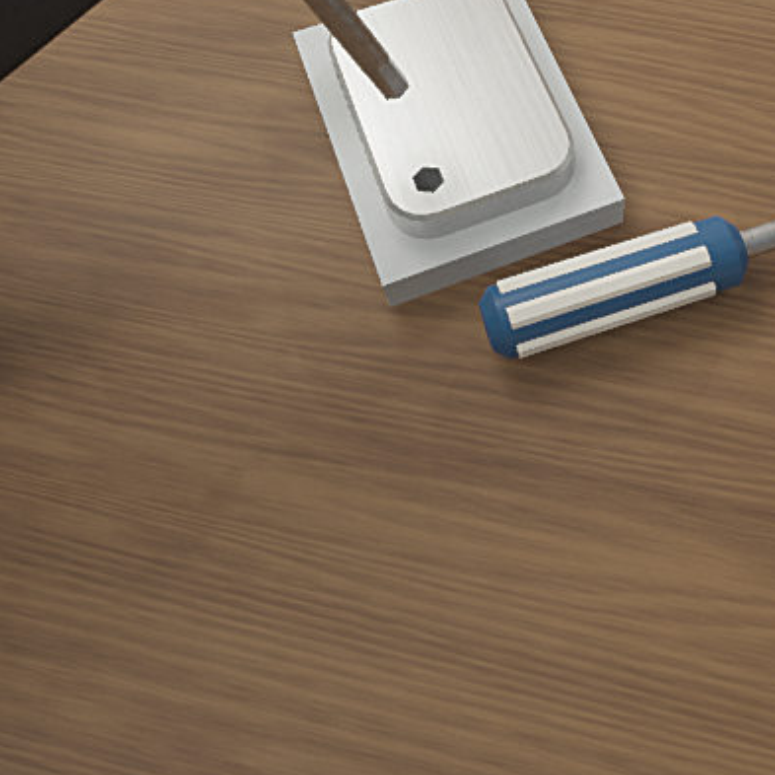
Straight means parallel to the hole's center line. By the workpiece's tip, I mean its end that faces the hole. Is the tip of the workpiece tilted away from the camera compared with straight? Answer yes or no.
no
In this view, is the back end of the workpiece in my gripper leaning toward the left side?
Yes
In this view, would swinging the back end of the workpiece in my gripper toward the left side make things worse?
Yes
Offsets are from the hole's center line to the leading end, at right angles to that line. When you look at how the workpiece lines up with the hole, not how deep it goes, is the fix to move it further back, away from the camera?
No
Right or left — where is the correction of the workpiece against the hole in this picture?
Right
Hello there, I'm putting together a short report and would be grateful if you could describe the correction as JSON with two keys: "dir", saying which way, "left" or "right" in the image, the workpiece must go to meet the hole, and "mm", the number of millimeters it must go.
{"dir": "right", "mm": 2.3}
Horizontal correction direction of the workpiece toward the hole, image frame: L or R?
R
